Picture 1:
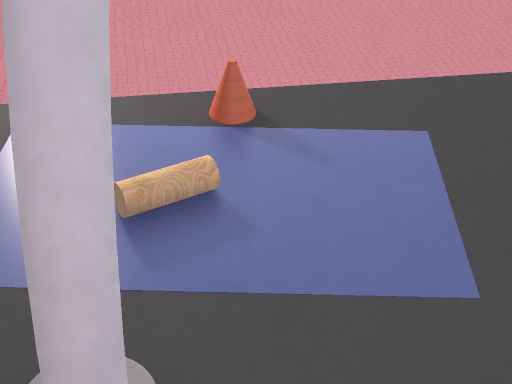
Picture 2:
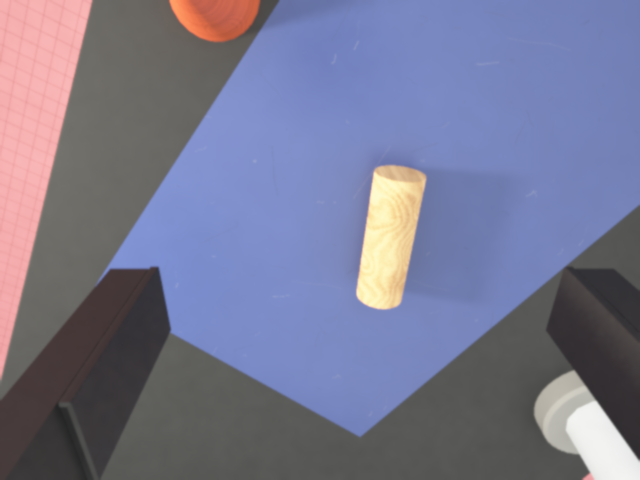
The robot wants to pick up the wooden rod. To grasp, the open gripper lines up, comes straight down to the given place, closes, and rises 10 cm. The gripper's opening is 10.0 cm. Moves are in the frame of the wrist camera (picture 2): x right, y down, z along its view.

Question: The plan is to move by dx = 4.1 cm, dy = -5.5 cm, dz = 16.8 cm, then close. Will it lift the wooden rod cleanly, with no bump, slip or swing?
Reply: Yes.

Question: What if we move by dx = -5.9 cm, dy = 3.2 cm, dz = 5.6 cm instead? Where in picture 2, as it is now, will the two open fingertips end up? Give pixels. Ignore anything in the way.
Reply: (62, 362) and (322, 363)

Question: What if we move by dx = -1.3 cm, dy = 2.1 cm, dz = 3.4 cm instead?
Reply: (163, 348) and (461, 348)
